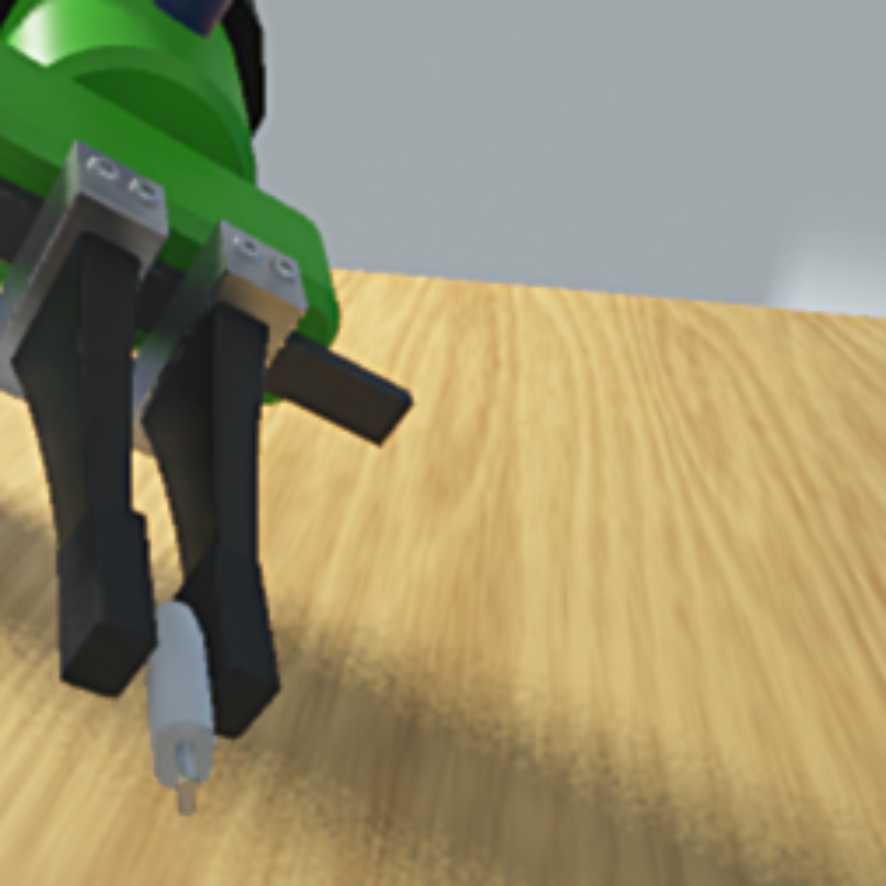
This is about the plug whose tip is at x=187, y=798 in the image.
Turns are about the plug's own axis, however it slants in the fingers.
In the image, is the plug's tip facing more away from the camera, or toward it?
toward

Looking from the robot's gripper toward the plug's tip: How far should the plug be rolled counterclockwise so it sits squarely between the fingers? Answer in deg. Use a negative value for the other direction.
27.5

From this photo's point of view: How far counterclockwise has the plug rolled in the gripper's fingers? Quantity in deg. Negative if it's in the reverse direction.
27.5

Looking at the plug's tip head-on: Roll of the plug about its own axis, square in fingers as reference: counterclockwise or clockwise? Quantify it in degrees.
27.5 degrees counterclockwise

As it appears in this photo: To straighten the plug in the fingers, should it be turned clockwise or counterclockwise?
clockwise
